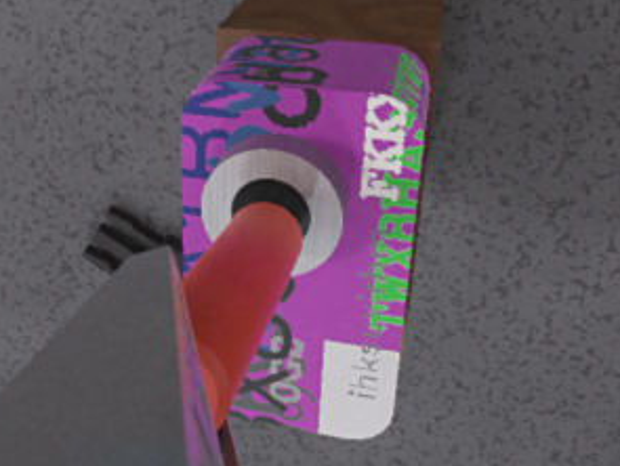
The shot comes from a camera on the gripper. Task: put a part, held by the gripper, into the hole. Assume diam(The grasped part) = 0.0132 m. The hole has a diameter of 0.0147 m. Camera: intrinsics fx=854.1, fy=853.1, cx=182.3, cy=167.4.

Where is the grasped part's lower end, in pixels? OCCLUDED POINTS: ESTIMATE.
(265, 237)
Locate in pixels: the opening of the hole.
(270, 215)
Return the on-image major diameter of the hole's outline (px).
82 px
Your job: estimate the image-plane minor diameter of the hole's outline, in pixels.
70 px
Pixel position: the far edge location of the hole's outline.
(256, 247)
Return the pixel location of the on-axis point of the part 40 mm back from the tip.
(212, 324)
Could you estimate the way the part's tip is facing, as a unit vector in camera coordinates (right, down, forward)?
[0.27, -0.20, 0.94]
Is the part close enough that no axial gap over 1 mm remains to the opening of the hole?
no
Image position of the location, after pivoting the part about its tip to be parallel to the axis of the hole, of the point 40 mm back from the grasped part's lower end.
(204, 381)
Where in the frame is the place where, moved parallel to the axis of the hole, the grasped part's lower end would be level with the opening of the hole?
(272, 220)
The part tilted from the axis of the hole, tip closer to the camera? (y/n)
no
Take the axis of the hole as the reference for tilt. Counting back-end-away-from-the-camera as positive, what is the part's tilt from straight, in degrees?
-12 degrees
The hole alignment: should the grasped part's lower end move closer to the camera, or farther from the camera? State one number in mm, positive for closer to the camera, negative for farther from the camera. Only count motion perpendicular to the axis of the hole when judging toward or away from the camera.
1
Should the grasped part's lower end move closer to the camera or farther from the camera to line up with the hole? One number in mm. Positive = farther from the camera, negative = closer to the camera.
-1
